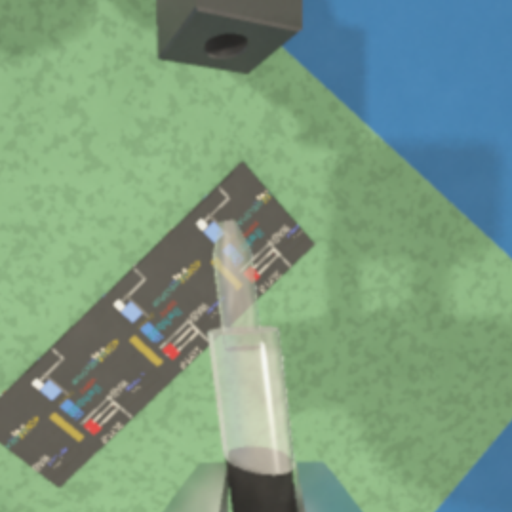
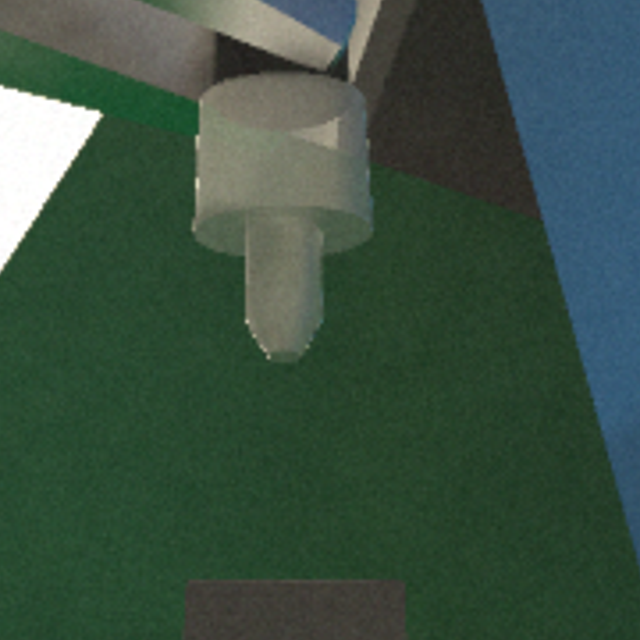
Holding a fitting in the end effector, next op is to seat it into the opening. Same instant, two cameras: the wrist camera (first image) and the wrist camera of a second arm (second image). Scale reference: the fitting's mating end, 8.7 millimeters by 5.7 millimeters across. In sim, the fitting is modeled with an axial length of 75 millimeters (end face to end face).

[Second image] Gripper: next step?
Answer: Swing the fitting's back end 7 degrees towards the camera, pivoting on its tip. Move the fitting 1.3 mm right. Then push it straight in.

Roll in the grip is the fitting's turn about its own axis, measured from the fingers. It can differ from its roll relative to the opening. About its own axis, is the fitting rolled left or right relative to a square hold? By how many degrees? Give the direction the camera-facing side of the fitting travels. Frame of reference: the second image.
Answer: Left, 26 degrees
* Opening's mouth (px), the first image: (225, 46)
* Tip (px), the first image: (228, 221)
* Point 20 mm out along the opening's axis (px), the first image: (227, 173)
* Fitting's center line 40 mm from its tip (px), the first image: (257, 460)
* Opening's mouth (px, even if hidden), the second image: (295, 605)
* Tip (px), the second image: (284, 356)
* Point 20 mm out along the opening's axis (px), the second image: (296, 424)
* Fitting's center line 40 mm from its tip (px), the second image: (282, 98)
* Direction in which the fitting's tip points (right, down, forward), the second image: [0.01, 0.87, -0.49]
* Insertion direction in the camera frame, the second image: [-0.01, 0.92, -0.39]
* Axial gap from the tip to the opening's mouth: 28.0 mm
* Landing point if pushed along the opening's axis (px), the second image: (281, 604)
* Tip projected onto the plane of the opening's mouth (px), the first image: (226, 43)
